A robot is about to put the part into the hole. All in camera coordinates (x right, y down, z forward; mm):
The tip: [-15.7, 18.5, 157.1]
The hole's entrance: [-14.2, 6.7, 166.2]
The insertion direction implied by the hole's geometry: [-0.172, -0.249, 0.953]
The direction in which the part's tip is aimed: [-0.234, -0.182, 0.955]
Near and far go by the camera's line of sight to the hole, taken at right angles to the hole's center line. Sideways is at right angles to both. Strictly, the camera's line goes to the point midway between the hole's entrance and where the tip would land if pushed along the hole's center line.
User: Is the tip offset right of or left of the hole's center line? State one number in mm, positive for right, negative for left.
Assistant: -5
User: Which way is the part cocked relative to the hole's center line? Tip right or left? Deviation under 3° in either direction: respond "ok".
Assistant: left
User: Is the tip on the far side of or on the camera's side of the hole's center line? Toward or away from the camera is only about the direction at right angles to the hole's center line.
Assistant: far side
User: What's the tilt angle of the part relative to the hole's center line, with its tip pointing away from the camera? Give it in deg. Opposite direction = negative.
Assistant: 3
